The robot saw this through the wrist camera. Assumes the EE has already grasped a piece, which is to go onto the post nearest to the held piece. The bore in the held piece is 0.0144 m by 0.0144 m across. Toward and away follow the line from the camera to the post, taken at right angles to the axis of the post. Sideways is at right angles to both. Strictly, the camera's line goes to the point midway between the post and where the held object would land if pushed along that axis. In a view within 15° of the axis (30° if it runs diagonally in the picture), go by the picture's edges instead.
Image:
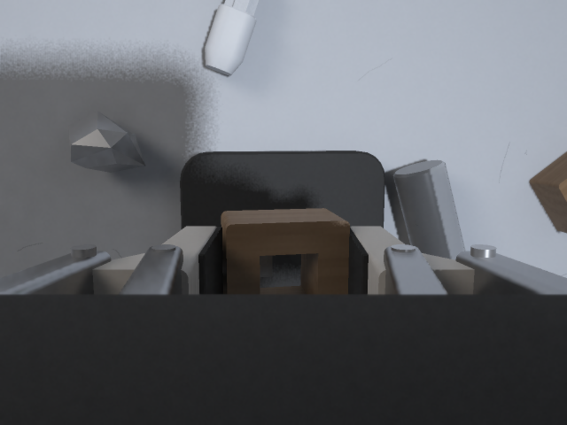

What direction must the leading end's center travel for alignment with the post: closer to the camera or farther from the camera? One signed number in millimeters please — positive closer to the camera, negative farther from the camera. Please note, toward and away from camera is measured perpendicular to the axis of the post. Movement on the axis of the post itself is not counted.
-3.5

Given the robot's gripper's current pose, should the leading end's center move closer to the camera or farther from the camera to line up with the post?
Farther

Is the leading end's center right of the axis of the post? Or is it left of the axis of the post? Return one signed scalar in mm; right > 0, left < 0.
+4.7
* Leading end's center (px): (275, 262)
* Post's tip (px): (259, 264)
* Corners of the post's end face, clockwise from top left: (245, 252), (272, 250), (272, 276), (245, 278)
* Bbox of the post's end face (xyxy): [245, 250, 272, 278]
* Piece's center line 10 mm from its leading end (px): (282, 272)
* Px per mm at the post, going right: 3.2
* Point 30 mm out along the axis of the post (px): (273, 294)
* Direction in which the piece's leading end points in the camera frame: [-0.18, -0.16, 0.97]
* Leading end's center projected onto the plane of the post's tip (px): (266, 247)
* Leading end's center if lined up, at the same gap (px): (267, 281)
